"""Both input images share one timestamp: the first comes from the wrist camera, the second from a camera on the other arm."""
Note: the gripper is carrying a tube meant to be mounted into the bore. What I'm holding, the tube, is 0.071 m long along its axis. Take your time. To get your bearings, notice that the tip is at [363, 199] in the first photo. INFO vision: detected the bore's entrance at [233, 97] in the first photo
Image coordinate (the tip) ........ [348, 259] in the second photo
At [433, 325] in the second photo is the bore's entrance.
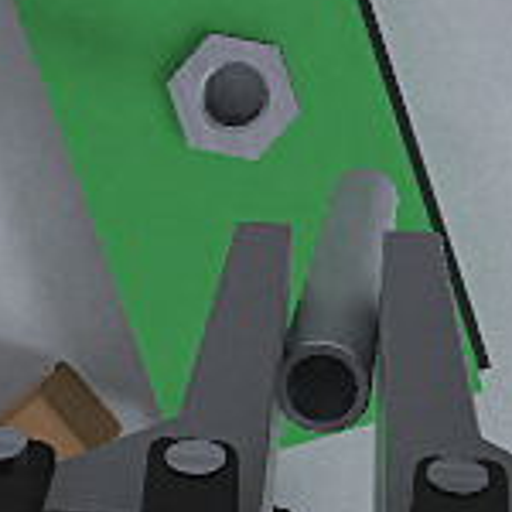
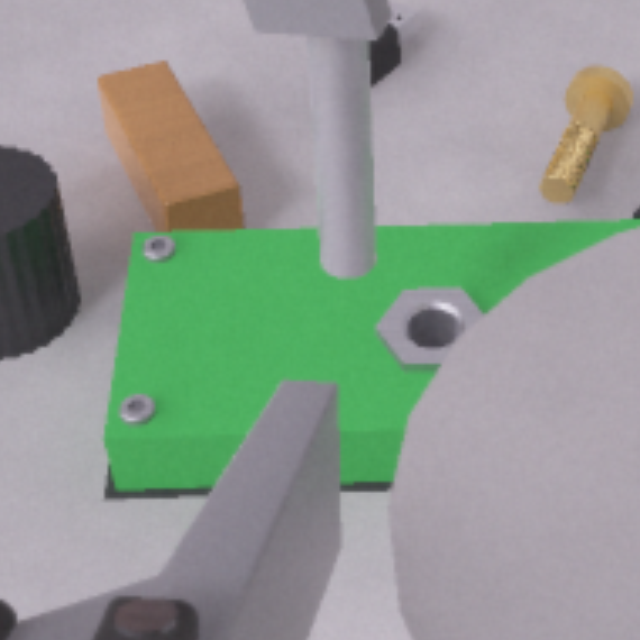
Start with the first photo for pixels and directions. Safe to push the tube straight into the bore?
Not yet. Tilt the tube's back end 3.2° to the right, pivoting on its tip. Move the tube 20 mm to the left and 7 mm toward the top of the picture. Then slide it straight in.
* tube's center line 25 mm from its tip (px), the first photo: [352, 250]
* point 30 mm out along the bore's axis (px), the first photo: [216, 137]
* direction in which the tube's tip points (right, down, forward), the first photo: [0.15, -0.16, 0.98]
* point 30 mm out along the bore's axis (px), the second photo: [429, 207]
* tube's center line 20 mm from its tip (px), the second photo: [343, 164]
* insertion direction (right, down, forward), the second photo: [-0.01, 0.70, 0.71]
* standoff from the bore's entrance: 35 mm
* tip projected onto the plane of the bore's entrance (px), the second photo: [359, 398]
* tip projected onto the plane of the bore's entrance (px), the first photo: [363, 144]
